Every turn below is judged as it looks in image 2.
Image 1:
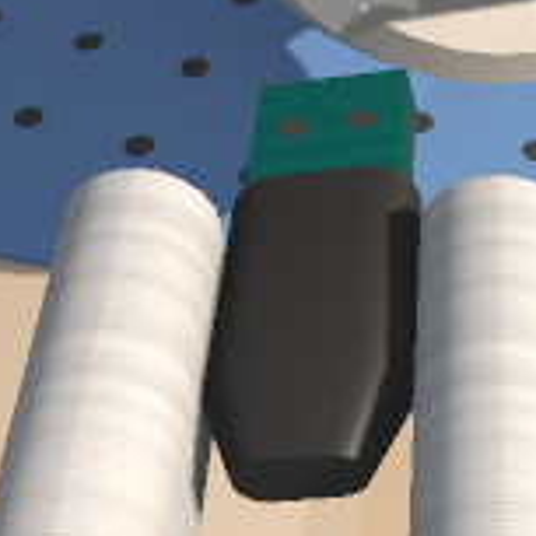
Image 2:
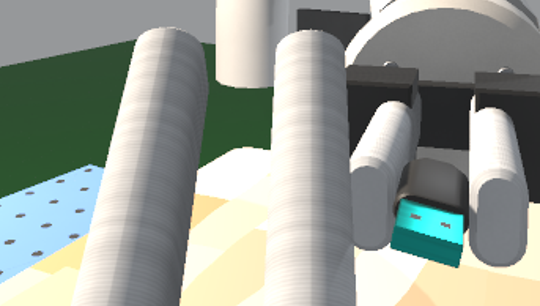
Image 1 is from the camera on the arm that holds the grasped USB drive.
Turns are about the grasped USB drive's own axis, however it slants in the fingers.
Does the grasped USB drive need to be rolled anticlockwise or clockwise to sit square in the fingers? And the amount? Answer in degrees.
anticlockwise, 10.2 degrees

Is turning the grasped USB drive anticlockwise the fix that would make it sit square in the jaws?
yes

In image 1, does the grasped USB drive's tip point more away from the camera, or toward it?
away
